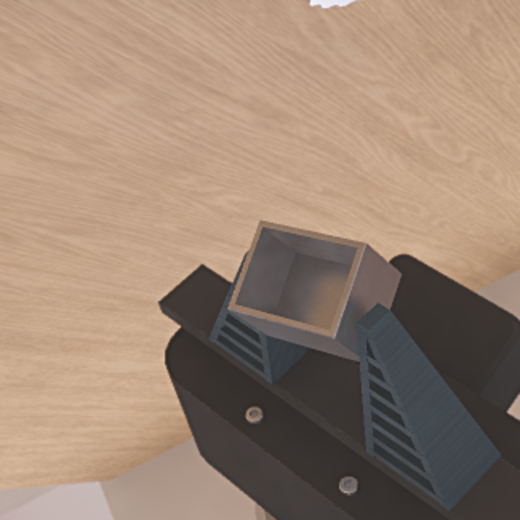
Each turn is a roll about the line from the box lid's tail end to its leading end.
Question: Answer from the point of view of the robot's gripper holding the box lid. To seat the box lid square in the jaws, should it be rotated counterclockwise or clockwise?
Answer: counterclockwise
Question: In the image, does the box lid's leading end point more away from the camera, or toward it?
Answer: toward
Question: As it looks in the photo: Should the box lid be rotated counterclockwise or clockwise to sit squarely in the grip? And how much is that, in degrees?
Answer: clockwise, 16°
